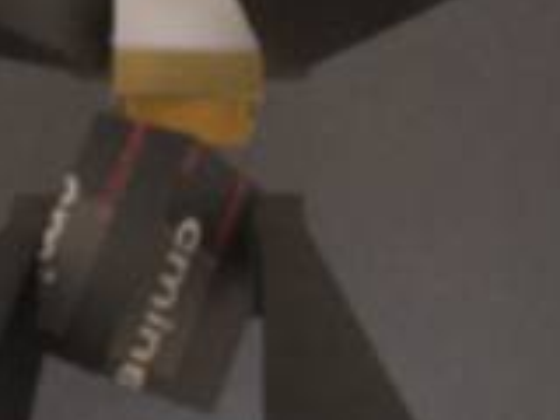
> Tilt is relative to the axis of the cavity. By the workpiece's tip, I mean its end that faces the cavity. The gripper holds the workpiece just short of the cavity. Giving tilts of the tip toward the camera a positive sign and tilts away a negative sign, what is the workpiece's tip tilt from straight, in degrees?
-2°
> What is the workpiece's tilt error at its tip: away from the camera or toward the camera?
The tip is off by 2° away from the camera.
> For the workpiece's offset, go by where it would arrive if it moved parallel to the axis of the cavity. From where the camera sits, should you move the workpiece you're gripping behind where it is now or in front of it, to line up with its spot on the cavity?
Behind
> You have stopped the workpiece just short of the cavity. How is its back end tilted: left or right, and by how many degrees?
Left, 21°
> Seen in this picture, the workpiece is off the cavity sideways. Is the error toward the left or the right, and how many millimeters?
Toward the right, 2.5 mm
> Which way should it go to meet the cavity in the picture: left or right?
Left
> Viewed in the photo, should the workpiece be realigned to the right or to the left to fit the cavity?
Left
